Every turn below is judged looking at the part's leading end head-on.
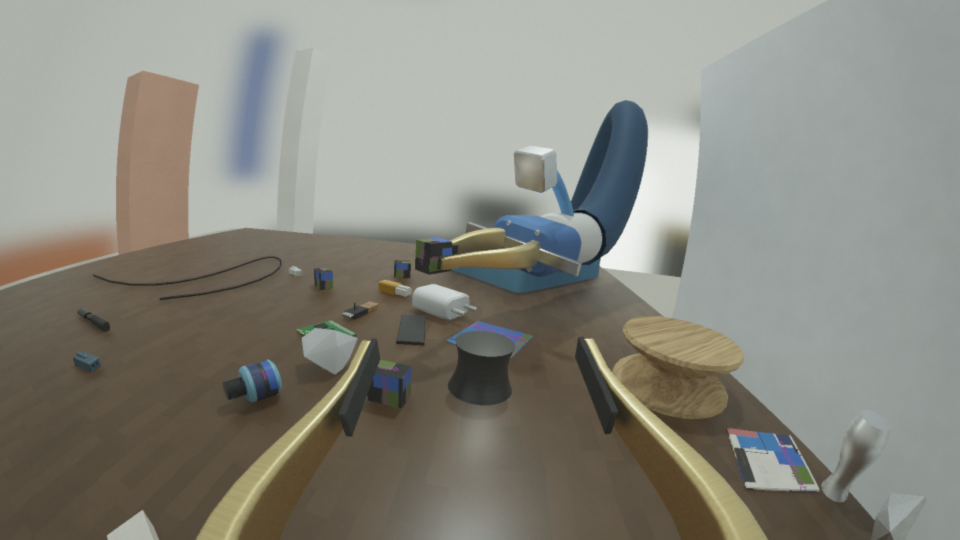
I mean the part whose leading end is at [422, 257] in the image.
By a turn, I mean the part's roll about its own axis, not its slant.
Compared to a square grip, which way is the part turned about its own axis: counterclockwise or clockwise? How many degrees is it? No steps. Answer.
5.9 deg counterclockwise
